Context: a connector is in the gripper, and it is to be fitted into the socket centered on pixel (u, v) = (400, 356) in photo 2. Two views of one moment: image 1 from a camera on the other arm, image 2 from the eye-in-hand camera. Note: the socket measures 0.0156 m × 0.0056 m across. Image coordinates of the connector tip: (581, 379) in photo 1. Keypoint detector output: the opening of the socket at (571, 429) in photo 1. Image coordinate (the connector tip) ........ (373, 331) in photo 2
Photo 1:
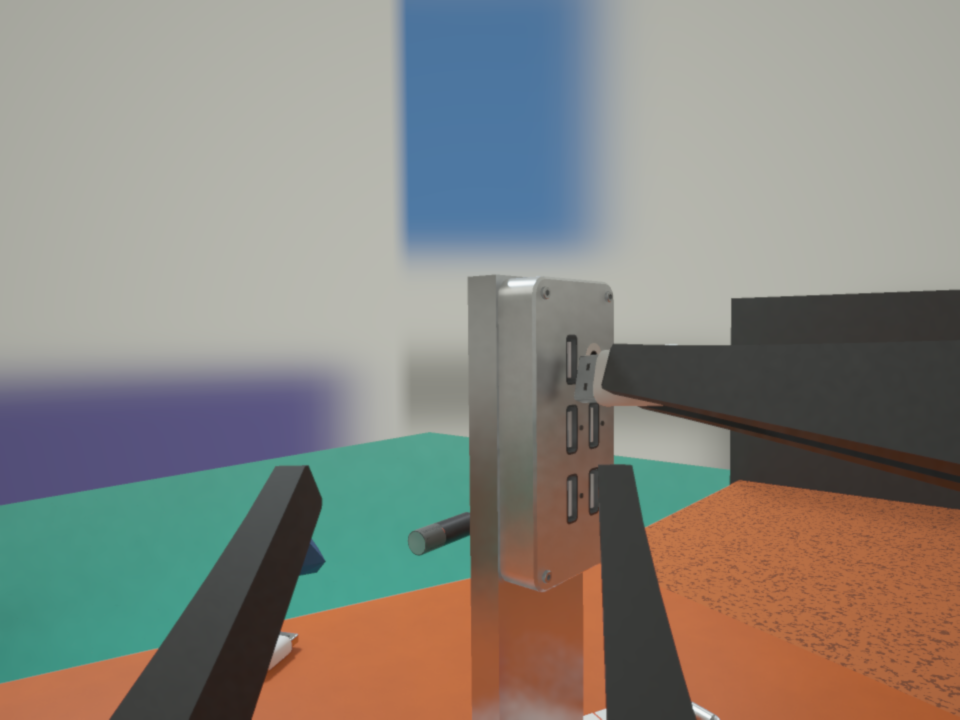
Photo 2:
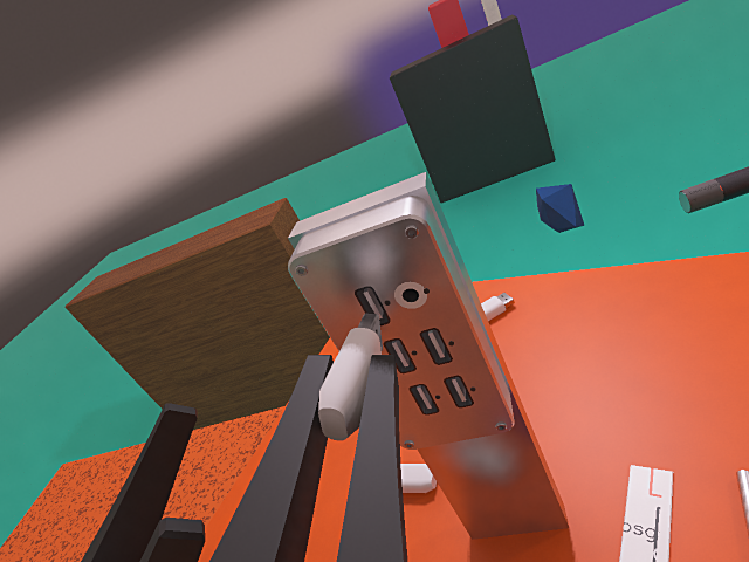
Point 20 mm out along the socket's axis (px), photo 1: (623, 435)
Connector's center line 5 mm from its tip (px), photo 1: (593, 378)
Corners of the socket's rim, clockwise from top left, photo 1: (567, 407), (576, 406), (576, 450), (567, 453)
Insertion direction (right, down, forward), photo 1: [-0.75, -0.02, 0.66]
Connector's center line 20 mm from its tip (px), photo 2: (356, 370)
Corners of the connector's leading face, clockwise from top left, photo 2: (363, 312), (378, 313), (383, 349), (368, 348)
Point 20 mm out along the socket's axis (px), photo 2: (395, 397)
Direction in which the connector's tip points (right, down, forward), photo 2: [0.26, -0.51, 0.82]
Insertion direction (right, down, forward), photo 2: [0.12, -0.55, 0.82]
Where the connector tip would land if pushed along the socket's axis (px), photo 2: (375, 322)
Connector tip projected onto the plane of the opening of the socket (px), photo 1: (568, 378)

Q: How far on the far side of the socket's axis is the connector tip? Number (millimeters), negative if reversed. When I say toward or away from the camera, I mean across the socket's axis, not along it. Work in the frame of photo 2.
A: -14.2

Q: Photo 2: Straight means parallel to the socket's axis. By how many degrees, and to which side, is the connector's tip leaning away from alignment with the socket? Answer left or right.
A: 8 degrees, right

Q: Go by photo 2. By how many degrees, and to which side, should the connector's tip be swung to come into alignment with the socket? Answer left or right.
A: 8 degrees, left

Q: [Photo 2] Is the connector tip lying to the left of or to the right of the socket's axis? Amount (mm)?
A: 10.6 mm left

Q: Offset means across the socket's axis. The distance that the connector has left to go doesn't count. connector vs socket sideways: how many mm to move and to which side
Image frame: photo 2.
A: 10.6 mm, right

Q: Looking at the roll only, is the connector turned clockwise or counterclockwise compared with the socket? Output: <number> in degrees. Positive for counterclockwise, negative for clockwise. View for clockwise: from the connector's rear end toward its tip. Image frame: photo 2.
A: -18

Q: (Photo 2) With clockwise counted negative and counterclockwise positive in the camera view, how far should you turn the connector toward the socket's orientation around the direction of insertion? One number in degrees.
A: +18°

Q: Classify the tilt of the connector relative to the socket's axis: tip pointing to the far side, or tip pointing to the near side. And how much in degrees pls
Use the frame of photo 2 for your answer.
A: 1° to the far side

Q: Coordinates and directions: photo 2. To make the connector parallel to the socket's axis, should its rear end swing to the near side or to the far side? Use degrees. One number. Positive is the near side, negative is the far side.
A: -1

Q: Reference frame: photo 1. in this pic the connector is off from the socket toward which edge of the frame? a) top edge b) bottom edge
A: a

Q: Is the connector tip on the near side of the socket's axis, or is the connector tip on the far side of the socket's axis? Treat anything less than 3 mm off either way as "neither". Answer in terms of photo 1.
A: Near side

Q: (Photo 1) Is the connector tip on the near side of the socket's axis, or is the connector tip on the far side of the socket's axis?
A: Near side
